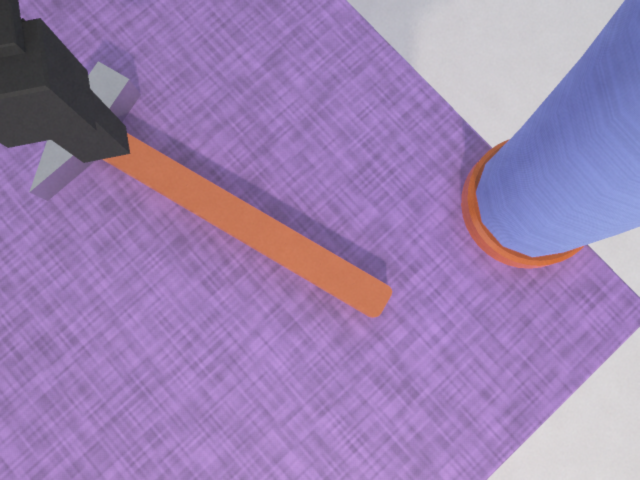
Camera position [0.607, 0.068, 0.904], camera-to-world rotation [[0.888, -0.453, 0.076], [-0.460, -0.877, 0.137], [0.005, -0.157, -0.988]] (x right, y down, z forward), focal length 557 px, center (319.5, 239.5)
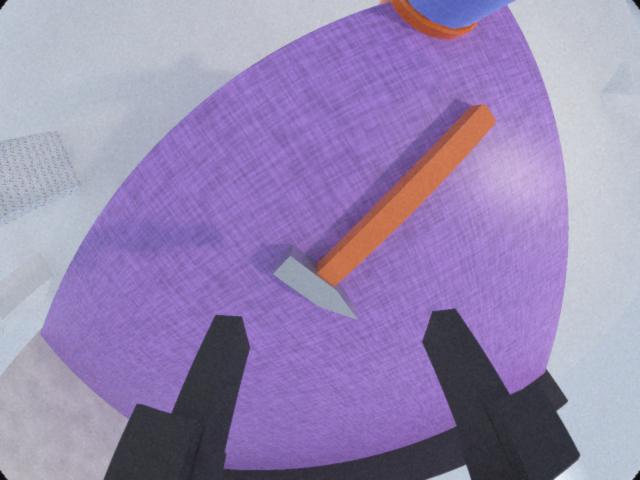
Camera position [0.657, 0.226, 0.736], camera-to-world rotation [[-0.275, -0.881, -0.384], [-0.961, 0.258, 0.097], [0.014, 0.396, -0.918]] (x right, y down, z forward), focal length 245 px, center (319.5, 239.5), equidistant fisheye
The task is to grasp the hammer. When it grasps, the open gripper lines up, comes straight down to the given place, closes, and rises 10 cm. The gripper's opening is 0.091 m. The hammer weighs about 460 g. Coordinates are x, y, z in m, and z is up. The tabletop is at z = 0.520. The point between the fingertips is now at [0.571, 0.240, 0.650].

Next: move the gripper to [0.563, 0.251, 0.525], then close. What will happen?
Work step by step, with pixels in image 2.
Open fingertips: [272, 245] and [366, 245]
Their height above the table: 0.005 m
Way in: a finger hits the hammer at [371, 241].
Answer: A finger hits the hammer on the way in.

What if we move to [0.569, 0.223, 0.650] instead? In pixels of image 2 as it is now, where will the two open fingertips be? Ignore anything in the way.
[279, 329] and [454, 319]

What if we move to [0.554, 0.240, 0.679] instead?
[251, 398] and [443, 387]

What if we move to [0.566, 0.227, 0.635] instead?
[277, 314] and [436, 307]

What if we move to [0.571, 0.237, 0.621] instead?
[262, 296] and [414, 292]

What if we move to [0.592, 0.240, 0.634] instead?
[237, 280] and [413, 277]

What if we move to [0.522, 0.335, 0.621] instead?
[184, 361] and [289, 372]

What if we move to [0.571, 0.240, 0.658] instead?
[242, 342] and [430, 336]

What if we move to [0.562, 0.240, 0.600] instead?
[269, 289] and [401, 286]
